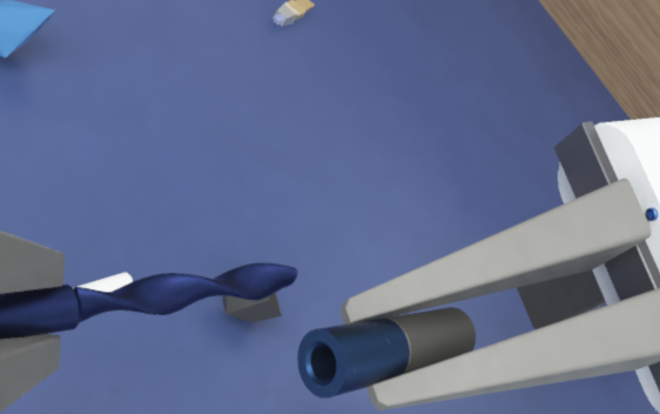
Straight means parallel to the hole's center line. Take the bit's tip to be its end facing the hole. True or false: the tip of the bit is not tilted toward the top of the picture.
False
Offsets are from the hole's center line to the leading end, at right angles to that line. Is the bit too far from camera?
Yes
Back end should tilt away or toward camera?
toward
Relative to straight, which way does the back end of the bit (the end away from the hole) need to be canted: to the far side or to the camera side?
Camera side
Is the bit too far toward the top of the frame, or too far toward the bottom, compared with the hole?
Too far toward the top
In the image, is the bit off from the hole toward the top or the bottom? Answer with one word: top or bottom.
top
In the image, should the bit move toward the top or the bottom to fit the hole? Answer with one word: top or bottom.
bottom
